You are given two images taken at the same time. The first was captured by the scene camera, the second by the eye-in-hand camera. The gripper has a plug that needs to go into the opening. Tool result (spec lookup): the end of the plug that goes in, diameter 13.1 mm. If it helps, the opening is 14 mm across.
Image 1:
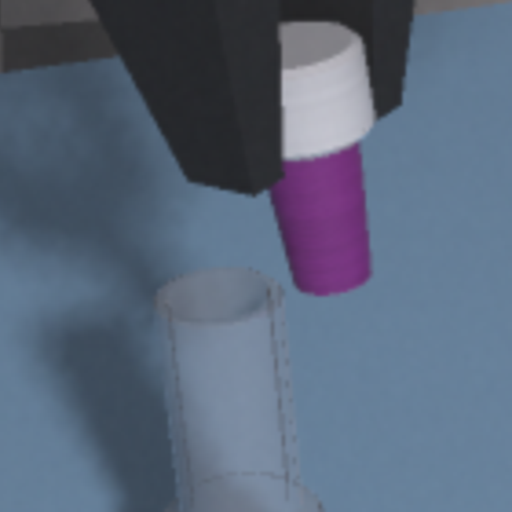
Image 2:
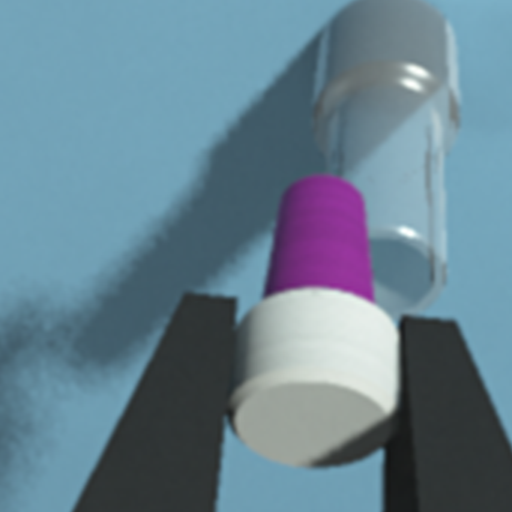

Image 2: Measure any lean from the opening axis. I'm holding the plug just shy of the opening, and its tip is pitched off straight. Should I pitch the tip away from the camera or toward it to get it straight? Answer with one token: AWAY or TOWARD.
AWAY
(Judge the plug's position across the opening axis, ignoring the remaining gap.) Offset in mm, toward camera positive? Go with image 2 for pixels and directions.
13.4 mm
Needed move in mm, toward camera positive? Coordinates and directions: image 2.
-13.4 mm
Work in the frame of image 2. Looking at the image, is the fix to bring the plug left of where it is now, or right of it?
The fix is to bring it right.
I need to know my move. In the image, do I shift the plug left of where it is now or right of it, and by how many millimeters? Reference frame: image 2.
Right of it, 8.1 mm
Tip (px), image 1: (332, 277)
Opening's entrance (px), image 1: (218, 295)
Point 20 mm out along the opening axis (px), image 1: (203, 158)
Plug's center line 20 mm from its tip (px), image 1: (307, 139)
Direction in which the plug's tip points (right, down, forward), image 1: [0.10, 0.81, 0.57]
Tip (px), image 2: (322, 207)
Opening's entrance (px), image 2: (381, 277)
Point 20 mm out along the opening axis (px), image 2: (378, 389)
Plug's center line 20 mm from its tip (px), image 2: (316, 331)
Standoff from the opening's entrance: 2.1 mm
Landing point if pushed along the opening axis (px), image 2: (323, 196)
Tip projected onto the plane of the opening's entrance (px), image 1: (334, 291)
